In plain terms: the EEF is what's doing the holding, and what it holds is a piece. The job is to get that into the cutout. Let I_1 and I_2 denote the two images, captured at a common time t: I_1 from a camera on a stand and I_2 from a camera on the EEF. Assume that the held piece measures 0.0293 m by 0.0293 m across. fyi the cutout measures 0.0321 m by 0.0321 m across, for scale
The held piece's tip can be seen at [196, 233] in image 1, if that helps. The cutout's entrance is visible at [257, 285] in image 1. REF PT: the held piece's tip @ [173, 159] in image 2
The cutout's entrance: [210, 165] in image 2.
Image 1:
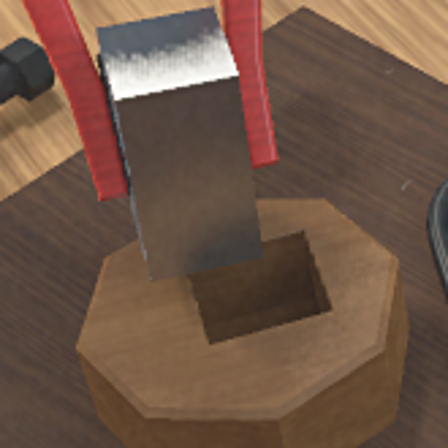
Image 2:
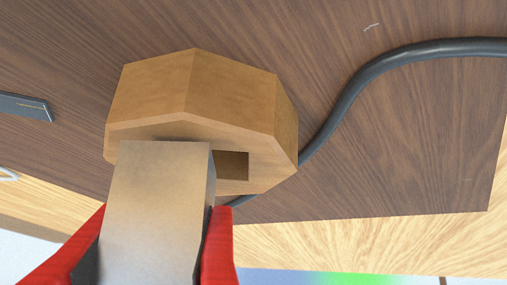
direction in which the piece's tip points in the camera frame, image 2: [0.02, -0.89, 0.45]
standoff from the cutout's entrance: 6.0 mm
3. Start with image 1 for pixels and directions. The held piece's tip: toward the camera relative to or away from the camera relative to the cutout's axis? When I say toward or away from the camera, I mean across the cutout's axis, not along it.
away
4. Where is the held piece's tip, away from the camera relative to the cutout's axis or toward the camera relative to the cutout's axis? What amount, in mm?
18.1 mm away
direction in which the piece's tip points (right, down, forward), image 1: [-0.02, 0.74, 0.67]
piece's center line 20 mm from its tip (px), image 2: [166, 212]
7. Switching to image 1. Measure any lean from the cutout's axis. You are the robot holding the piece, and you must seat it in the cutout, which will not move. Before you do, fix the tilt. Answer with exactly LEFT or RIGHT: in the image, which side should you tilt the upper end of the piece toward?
LEFT
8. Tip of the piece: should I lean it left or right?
Right.
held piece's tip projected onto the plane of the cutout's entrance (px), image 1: [200, 249]
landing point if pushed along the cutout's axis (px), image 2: [176, 144]
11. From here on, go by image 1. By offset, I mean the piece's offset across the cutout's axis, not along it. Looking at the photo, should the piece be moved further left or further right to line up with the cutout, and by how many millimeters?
Further right, 12.0 mm
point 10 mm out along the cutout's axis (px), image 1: [251, 257]
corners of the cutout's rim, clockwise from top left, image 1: [184, 261], [302, 229], [332, 309], [208, 343]
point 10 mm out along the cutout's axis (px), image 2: [207, 188]
